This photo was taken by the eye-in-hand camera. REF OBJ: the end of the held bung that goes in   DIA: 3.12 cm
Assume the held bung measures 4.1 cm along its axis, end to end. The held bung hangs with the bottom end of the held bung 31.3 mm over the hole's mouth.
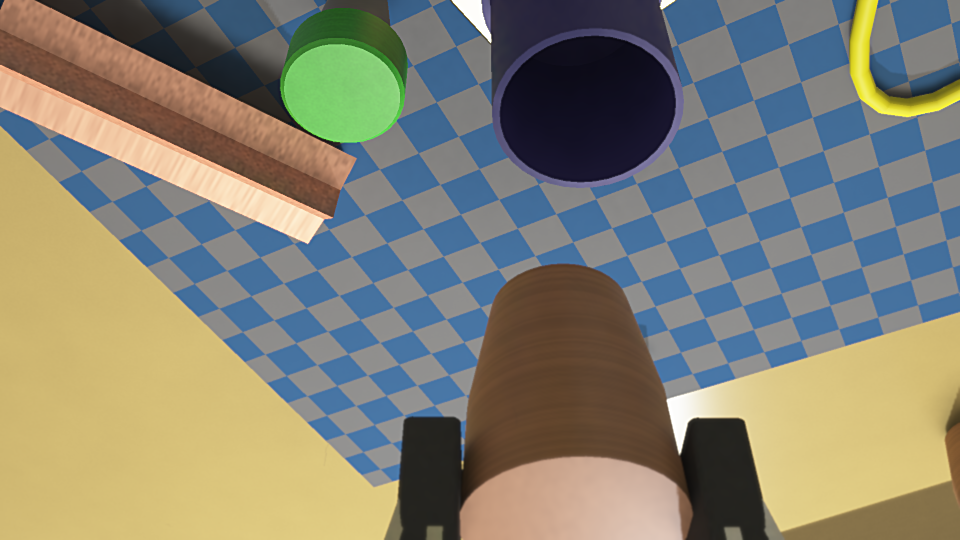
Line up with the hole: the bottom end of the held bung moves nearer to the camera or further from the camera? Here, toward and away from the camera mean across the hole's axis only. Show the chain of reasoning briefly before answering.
Leading end at (559, 313), hole at (587, 113)
Gap along the axis ≈ 31.3 mm
Pushed straight in, it lands at (550, 197)
Its miss has a component of 78.5 px further from the camera
Scale that way ≈ 4.22 px/mm
Offset = 78.5 / 4.22 = 18.6 mm
Answer: nearer
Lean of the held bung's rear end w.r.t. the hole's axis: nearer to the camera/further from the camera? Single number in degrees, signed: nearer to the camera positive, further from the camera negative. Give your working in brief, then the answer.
Leading end at (559, 313)
30 mm back along its center line: (570, 457)
If it were straight, that would be at (571, 457)
The difference has a component of 0.0 px further from the camera
At about 3.9 px/mm, that's 0.0 / 3.9 = 0.0 mm
Its rear end leans asin(0.0 / 30) = 0° that way
Answer: 0
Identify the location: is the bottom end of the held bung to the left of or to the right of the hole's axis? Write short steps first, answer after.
Leading end at (559, 313), hole at (587, 113)
Gap along the axis ≈ 31.3 mm
Pushed straight in, it lands at (550, 197)
Its miss has a component of 45.9 px to the left
Scale that way ≈ 5.33 px/mm
Offset = 45.9 / 5.33 = 8.6 mm
Answer: left
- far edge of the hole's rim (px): (593, 181)
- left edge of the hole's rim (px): (500, 124)
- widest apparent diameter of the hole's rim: 177 px
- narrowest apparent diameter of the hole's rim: 144 px
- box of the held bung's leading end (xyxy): [491, 263, 628, 358]
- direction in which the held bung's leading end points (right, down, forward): [0.01, -0.69, 0.72]
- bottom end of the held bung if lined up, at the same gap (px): (603, 227)
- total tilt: 0°
